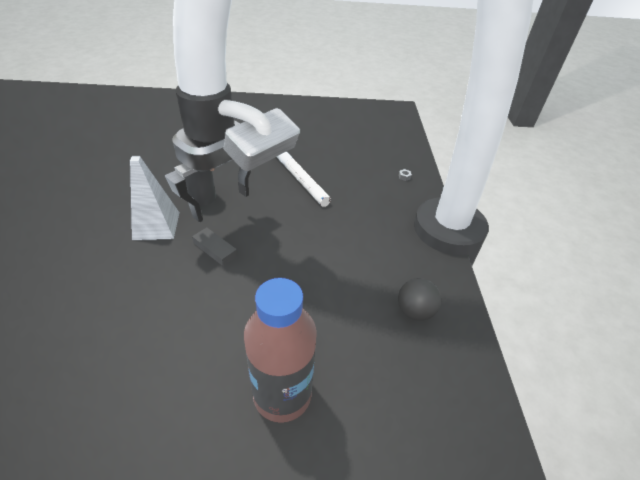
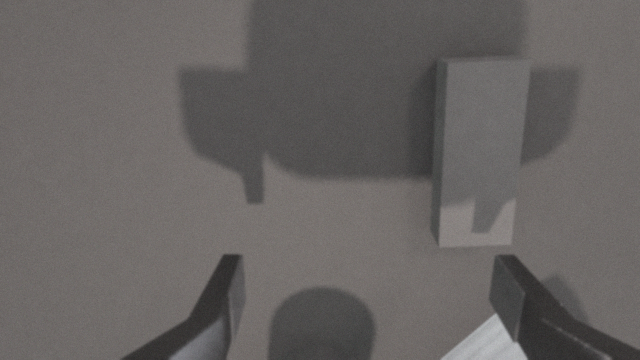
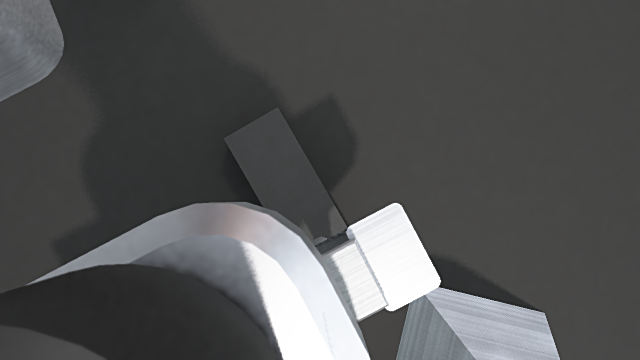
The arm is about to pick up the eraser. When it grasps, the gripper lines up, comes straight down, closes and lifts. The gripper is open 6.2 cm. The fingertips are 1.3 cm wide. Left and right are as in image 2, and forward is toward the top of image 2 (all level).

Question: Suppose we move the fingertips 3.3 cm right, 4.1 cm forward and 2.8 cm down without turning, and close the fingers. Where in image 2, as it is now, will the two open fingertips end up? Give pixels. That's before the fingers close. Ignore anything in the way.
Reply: (371, 93) and (596, 93)

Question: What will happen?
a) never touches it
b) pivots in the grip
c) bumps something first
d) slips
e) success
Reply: e
